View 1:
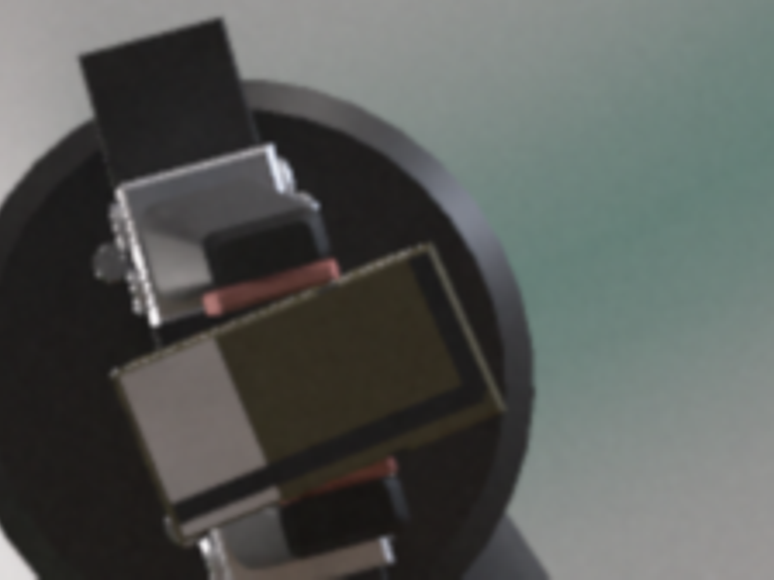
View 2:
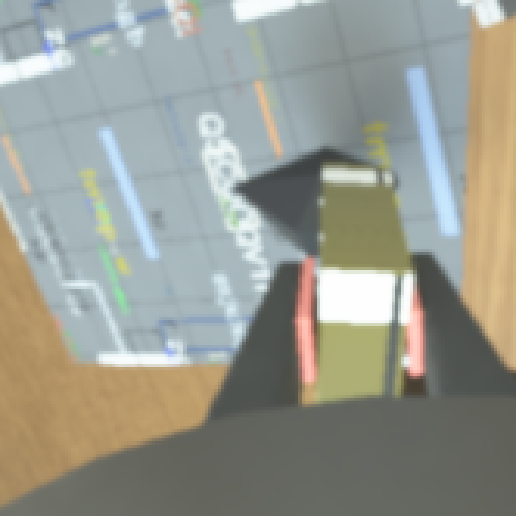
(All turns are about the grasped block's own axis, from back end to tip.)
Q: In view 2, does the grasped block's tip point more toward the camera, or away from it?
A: away
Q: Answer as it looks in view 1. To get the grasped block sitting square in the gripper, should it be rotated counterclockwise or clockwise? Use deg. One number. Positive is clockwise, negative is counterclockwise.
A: 7
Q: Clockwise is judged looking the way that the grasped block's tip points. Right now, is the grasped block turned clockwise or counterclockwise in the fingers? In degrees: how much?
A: 7° clockwise
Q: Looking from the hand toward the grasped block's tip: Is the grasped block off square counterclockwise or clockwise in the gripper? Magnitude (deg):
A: 7° clockwise
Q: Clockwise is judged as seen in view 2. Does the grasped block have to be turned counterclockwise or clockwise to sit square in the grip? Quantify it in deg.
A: 7° counterclockwise
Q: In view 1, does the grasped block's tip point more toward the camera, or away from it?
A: toward
